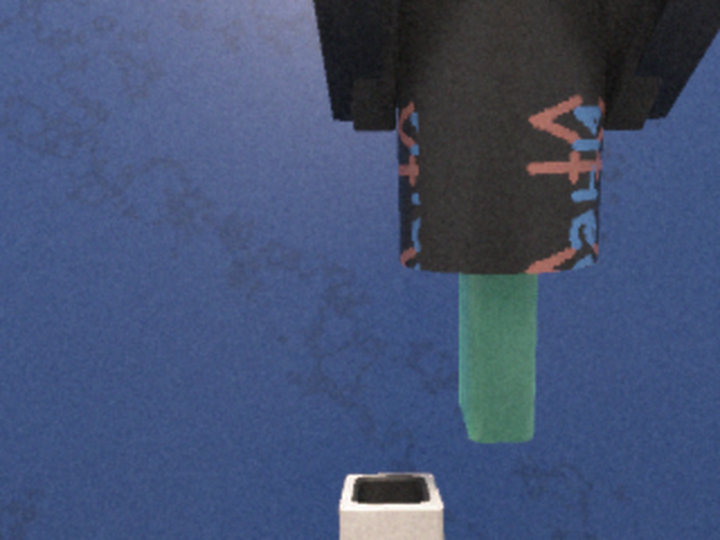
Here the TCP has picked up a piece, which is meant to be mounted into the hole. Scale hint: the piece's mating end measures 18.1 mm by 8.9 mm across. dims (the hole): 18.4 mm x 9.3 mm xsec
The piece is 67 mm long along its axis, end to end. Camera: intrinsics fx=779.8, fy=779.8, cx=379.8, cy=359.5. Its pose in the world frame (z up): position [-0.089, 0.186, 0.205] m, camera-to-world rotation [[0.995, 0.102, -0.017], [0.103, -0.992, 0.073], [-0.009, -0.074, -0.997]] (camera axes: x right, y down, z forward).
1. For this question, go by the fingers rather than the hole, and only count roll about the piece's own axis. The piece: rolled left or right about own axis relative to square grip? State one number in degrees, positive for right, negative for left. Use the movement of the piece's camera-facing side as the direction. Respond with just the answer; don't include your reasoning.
0.2
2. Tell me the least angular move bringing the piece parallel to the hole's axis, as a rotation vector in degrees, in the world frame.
[-12, -1, -1]
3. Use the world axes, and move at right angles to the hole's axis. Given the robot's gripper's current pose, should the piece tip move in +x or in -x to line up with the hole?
-x
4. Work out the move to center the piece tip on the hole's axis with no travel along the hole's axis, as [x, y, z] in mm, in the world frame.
[-15.0, -2.0, 2.7]
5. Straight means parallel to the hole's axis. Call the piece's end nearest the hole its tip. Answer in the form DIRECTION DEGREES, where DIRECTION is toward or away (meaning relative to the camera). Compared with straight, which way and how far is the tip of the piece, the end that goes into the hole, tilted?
away 12.3
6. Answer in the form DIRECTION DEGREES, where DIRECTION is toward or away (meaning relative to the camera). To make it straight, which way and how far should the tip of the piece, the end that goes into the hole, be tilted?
toward 12.3
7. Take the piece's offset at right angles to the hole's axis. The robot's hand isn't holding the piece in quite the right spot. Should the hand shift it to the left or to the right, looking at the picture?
It should shift it to the left.
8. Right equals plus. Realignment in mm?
-14.9 mm
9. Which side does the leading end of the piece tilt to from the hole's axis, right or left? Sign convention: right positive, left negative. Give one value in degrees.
0.0
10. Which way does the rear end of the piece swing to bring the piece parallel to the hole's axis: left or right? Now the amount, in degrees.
0.0 deg
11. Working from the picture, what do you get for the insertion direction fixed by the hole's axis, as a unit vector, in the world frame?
[0.11, -0.99, -0.12]
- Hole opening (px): (390, 488)
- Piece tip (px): (494, 421)
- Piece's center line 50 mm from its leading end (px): (497, 53)
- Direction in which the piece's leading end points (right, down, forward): [0.03, 0.97, 0.25]
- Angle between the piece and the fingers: 49.7 deg
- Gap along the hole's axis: 9.1 mm
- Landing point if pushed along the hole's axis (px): (494, 483)
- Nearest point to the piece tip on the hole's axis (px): (389, 424)
